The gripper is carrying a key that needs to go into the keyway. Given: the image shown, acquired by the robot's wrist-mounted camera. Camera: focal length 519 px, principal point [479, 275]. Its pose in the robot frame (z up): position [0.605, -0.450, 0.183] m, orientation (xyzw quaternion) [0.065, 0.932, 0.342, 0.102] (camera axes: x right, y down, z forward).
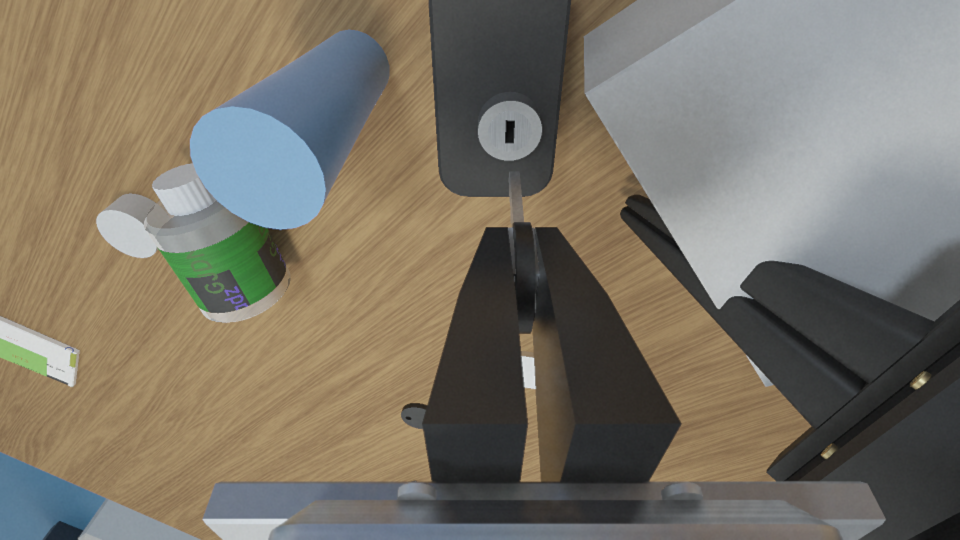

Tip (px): [513, 176]
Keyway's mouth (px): [509, 131]
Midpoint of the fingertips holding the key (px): [519, 251]
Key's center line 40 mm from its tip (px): [522, 287]
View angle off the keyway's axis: 26°
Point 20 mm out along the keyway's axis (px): [512, 164]
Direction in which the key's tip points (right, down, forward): [0.00, -0.72, 0.70]

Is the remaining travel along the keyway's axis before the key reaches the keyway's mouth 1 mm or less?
No
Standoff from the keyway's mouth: 26.2 mm
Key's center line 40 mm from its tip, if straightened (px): [521, 275]
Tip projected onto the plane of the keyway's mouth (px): [509, 131]
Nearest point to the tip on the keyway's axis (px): [513, 176]

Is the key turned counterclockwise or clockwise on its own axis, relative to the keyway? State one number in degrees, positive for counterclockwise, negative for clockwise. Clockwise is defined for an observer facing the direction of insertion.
0

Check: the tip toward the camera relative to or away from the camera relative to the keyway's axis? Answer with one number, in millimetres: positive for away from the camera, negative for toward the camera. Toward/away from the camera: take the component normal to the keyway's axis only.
-0.1

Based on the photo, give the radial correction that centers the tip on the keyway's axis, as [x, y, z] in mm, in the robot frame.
[0.0, 0.1, 0.0]

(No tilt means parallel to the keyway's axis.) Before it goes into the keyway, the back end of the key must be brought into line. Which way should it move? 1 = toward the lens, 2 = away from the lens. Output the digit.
1

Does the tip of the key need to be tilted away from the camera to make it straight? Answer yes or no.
yes

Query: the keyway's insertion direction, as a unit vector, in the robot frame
[0.13, -0.03, -0.99]
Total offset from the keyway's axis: 0.1 mm
